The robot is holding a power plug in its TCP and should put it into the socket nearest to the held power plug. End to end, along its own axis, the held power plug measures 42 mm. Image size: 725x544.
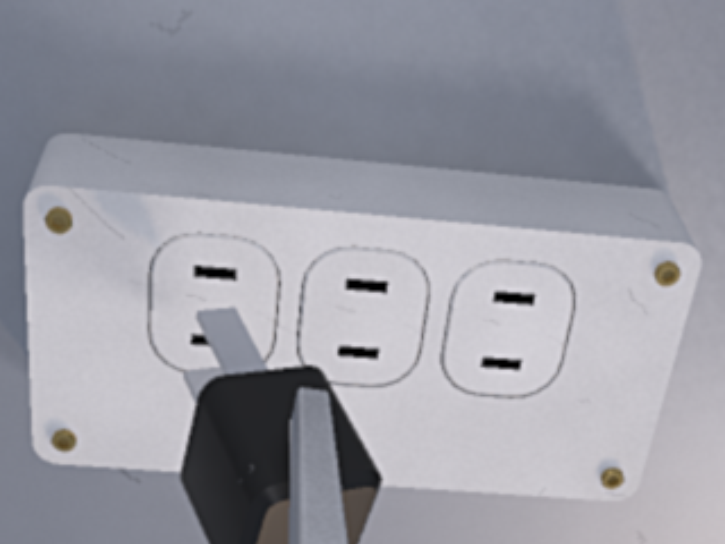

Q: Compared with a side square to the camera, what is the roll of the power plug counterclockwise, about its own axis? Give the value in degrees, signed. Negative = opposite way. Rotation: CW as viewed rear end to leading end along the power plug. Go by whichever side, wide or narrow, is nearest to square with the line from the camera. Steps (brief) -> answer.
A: Across its leading end, its midline runs from [189, 343] to [226, 339]
Square to the camera, that would run from [190, 350] to [225, 332]
So it's rolled about 29° clockwise
Answer: -29
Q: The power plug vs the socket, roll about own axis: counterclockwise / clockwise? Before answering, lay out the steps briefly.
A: Across its leading end, its midline runs from [189, 343] to [226, 339]
Matched to the socket, that would run from [189, 344] to [226, 337]
So it's rolled about 6° clockwise
Answer: Clockwise
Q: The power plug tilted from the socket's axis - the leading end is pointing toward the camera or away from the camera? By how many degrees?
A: 13° toward
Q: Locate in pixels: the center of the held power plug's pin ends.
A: [207, 341]
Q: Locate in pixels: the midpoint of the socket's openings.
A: [213, 307]
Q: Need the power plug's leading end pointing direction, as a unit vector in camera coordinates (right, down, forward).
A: [-0.41, -0.73, 0.54]
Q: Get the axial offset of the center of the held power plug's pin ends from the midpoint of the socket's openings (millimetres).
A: 11.0
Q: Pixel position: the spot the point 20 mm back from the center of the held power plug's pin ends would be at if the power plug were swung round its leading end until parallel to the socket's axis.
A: [200, 410]
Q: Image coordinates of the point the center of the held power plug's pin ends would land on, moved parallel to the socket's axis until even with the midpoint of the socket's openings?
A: [211, 307]
